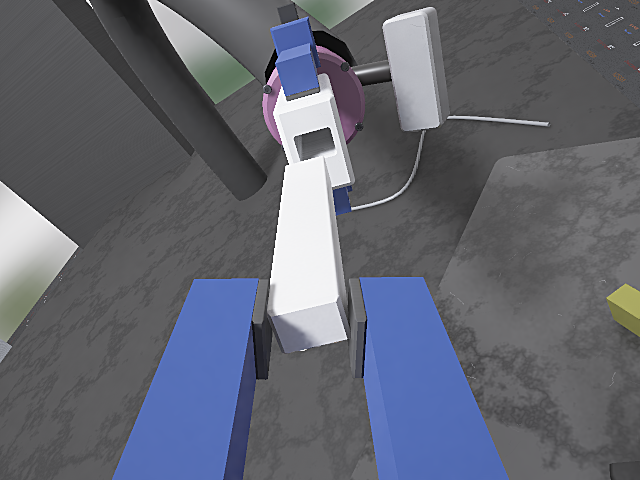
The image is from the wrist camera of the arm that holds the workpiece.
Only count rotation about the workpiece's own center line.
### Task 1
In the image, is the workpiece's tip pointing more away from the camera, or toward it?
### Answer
Away

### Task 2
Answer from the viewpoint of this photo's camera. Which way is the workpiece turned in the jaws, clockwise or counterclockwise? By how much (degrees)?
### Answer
Counterclockwise, 15 deg

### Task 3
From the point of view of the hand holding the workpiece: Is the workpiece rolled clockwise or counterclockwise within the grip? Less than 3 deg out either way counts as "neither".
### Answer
Counterclockwise
